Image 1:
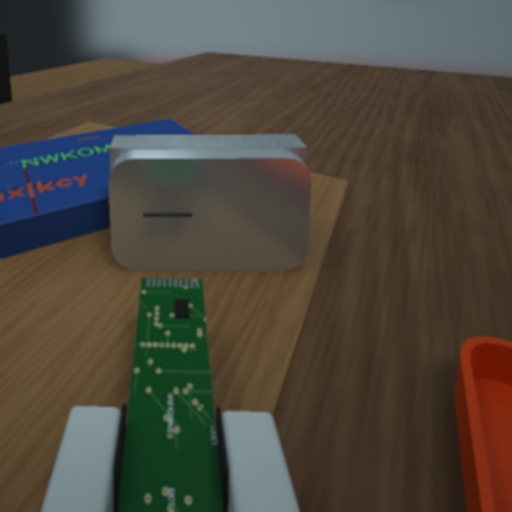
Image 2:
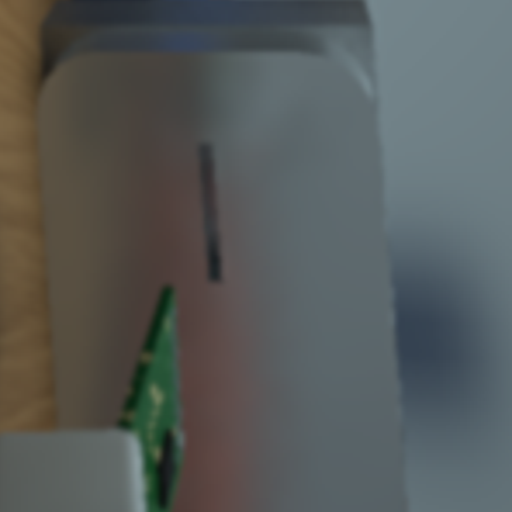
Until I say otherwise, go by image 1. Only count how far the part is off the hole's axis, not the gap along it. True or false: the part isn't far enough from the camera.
False

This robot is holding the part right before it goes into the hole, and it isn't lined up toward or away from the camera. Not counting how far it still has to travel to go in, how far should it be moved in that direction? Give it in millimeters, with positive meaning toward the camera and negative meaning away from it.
+2.9 mm

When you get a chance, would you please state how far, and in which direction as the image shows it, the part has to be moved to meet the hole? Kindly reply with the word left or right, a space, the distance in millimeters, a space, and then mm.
left 2.2 mm

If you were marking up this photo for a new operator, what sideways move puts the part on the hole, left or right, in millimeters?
Left, 2.2 mm

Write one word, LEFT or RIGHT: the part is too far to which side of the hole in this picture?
RIGHT

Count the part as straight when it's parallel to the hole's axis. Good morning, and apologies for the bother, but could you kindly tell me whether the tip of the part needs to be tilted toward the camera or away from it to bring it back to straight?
Away
